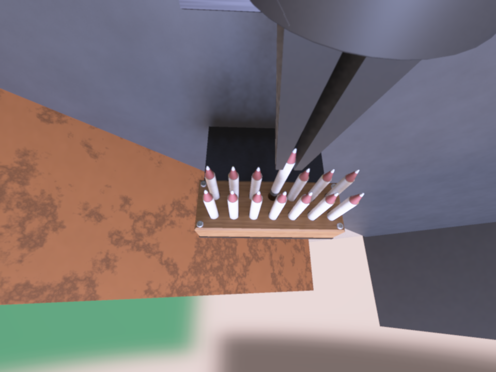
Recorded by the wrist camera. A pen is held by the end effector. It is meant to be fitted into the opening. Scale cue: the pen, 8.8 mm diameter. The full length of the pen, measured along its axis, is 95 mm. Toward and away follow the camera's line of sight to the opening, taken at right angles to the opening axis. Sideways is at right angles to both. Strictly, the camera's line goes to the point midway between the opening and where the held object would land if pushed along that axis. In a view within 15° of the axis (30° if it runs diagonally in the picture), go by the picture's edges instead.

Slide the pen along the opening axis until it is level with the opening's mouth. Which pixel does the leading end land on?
(274, 192)

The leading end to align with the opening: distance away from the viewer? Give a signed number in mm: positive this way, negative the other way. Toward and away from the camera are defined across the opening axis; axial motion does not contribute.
-4.7

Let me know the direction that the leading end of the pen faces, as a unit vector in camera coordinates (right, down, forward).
[-0.05, 0.34, 0.94]

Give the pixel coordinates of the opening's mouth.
(272, 196)

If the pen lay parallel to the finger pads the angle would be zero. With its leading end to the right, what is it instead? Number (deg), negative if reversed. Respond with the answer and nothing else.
-1

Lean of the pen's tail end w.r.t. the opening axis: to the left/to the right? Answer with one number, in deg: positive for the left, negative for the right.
-2

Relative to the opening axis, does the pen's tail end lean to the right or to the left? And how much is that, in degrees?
right, 2°

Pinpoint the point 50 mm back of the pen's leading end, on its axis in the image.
(282, 174)

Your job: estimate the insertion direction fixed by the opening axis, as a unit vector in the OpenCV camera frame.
[-0.04, 0.39, 0.92]

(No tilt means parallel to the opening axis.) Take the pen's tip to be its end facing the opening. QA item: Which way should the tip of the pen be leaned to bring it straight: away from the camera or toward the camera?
The tip should be leaned 3° toward the camera.

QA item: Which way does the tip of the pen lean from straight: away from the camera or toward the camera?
The tip leans 3° away from the camera.

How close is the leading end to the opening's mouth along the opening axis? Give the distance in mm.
Unclear at this size: probably 0 to 9 mm. A closer look would help.

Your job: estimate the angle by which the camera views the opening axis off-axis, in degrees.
22°

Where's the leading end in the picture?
(274, 192)
